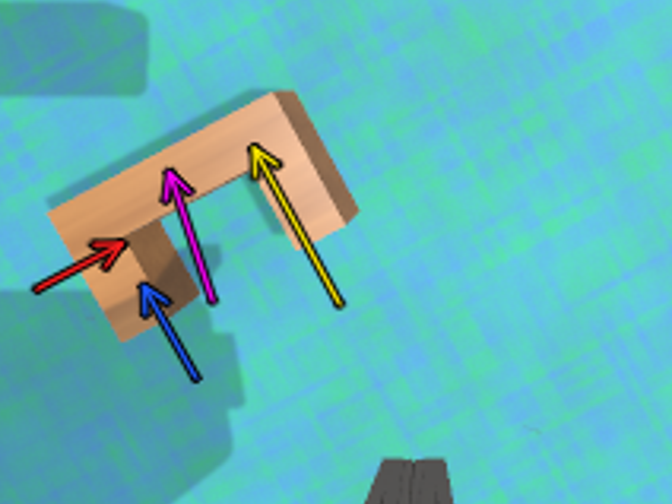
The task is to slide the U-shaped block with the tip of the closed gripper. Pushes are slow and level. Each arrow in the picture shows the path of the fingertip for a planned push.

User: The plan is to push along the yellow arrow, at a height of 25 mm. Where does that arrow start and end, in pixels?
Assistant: From (339, 304) to (254, 148)

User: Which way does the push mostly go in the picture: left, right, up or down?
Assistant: up

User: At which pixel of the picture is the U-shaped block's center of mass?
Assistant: (204, 198)

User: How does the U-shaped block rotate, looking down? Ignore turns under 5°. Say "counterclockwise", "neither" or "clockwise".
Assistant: counterclockwise
